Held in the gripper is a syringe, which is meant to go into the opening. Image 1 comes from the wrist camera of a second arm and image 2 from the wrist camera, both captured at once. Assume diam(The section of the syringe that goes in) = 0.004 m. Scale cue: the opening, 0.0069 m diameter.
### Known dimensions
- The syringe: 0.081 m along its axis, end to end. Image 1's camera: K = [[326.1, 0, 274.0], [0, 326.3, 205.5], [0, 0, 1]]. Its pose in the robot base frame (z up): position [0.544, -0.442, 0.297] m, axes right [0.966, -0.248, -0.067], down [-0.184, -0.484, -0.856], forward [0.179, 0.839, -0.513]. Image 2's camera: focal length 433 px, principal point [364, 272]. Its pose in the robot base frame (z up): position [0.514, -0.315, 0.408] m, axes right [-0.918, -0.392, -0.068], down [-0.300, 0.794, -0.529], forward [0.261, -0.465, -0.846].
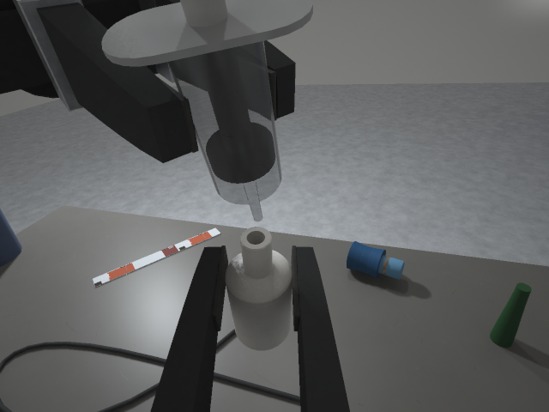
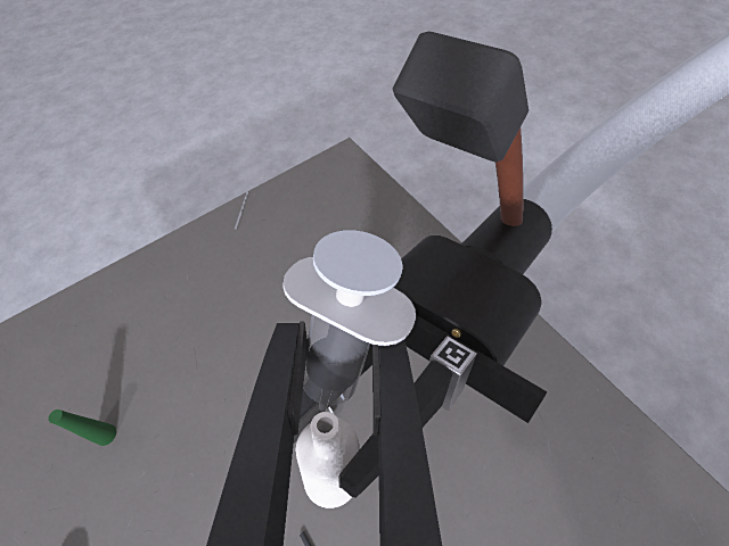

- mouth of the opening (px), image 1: [255, 237]
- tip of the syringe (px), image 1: [258, 217]
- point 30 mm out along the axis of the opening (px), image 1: [250, 173]
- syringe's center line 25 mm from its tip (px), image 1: [245, 167]
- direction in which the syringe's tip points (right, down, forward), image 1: [0.11, 0.62, 0.78]
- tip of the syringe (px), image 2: [322, 407]
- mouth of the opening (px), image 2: [325, 425]
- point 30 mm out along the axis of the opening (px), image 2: [320, 389]
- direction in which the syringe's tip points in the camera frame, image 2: [-0.19, 0.71, 0.68]
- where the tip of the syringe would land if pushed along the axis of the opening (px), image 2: [324, 420]
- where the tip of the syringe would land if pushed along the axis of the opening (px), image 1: [259, 240]

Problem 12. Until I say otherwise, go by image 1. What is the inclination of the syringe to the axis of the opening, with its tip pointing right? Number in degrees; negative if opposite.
6

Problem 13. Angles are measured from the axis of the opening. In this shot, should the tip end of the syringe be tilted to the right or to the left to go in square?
It should be tilted to the left.

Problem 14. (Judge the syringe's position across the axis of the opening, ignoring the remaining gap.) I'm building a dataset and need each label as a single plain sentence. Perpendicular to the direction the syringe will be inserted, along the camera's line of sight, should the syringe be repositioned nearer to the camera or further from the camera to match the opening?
It should be repositioned further from the camera.

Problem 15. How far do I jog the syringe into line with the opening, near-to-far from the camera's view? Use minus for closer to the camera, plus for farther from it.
+1.4 mm

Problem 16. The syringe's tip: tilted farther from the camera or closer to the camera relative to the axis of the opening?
farther

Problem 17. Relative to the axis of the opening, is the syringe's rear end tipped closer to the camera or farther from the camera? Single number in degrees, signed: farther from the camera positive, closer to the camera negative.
-8

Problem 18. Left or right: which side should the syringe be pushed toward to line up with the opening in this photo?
left

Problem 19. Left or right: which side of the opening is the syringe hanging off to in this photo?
right
